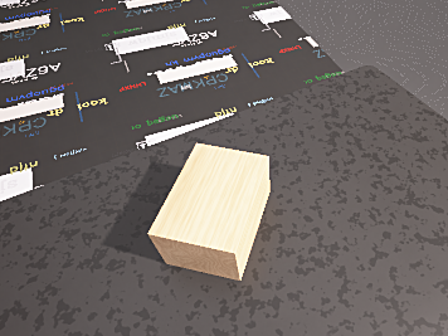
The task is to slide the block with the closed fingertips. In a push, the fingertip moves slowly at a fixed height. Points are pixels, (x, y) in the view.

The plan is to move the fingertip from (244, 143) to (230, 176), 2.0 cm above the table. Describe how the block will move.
It slides along with almost no turn.
